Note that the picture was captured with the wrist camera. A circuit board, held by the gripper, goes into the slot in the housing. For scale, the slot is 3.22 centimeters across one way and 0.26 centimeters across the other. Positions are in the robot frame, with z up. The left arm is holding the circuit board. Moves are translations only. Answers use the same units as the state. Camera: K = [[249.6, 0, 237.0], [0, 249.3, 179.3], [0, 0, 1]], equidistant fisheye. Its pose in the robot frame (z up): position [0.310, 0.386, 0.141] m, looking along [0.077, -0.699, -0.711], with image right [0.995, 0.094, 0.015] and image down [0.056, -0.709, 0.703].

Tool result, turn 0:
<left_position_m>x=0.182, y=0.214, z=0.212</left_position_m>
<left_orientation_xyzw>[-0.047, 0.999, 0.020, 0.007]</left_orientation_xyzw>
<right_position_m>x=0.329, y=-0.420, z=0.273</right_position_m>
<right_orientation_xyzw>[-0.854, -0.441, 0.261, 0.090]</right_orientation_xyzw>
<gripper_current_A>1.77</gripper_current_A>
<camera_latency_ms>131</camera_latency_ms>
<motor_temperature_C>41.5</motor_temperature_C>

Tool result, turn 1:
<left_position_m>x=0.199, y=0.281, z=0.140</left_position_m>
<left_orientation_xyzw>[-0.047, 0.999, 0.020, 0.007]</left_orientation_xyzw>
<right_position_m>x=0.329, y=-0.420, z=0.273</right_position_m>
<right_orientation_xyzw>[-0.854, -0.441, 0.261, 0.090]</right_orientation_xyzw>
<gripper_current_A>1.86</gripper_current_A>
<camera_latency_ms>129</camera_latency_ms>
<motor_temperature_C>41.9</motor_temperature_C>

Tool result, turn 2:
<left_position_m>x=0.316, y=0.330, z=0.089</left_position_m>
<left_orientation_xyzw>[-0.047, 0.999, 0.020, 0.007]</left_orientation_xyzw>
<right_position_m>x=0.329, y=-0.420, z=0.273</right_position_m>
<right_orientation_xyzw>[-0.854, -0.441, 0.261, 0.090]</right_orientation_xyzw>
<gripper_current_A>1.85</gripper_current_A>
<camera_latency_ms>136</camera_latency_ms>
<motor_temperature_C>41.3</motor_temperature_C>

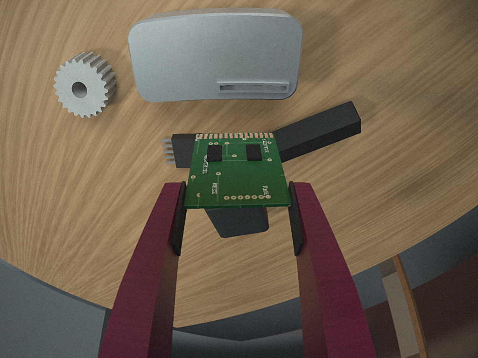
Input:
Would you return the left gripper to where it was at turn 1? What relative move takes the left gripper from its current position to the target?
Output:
x=-0.117, y=-0.049, z=0.051
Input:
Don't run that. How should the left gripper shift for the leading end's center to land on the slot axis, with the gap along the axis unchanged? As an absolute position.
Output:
x=0.324, y=0.339, z=0.089
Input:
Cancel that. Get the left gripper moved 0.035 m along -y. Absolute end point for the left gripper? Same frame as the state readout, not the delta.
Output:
x=0.316, y=0.295, z=0.089
